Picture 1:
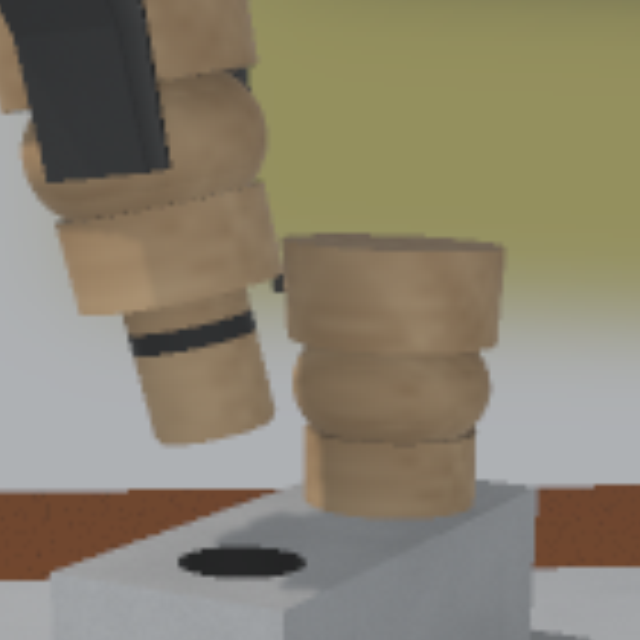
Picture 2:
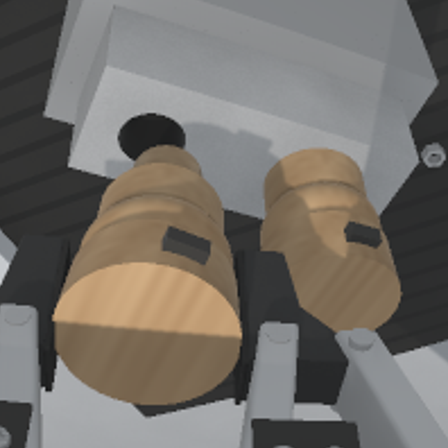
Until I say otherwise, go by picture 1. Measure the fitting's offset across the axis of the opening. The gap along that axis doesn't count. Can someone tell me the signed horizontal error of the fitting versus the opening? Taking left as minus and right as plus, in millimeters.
-3.1 mm
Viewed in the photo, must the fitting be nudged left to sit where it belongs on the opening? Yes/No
No
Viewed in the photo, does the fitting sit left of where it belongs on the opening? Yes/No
Yes
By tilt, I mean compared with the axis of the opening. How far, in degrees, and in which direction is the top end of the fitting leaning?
13° to the left
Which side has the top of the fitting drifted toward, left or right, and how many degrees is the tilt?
Left, 13°
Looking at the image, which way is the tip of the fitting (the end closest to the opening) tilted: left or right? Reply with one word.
right
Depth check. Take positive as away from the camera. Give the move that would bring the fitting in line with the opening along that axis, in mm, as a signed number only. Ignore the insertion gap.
-5.0
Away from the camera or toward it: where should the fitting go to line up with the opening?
Toward it
